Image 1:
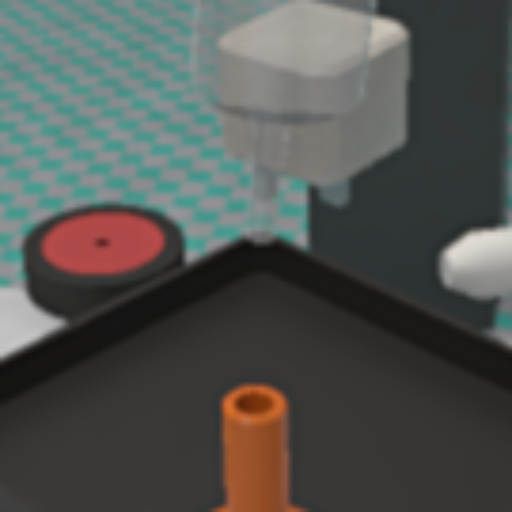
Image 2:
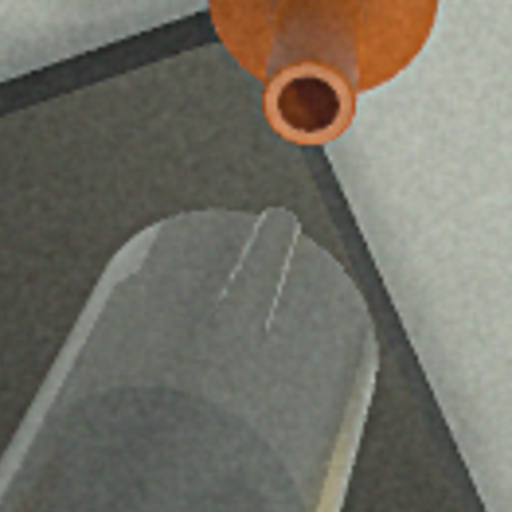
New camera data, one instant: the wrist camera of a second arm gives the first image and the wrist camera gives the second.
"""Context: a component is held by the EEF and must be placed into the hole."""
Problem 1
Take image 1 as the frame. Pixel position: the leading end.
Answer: [260, 235]
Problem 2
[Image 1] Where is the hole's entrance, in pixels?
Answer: [254, 403]
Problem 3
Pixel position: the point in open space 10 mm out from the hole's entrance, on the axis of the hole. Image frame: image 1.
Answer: [252, 344]
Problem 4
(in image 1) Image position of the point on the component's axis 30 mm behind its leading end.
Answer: [281, 36]
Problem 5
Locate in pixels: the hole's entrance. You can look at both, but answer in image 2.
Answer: [308, 104]
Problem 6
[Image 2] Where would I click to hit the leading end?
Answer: [278, 226]
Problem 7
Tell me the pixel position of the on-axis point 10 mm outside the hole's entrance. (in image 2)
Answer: [303, 149]
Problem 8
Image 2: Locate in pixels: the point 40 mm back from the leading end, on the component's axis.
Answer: [188, 450]
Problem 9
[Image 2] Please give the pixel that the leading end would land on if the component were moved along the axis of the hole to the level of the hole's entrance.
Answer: [296, 90]
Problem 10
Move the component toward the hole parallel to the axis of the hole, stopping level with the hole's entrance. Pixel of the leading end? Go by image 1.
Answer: [265, 406]
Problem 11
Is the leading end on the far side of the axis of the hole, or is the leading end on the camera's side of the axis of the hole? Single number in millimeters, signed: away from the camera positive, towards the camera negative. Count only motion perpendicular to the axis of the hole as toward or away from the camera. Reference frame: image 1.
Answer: -1
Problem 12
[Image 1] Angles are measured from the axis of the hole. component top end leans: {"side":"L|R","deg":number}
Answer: {"side":"R","deg":7}
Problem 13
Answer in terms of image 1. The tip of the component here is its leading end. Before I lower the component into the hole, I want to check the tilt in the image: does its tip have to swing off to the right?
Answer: Yes
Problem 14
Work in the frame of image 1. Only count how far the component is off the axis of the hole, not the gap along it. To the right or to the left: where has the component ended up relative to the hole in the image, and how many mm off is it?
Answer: To the right, 2 mm
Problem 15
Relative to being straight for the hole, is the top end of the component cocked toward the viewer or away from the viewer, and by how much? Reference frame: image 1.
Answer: Toward the viewer, 2°
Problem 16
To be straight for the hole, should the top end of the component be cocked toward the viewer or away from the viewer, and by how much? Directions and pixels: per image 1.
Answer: Away from the viewer, 2°
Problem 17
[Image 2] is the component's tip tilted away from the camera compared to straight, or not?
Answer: yes
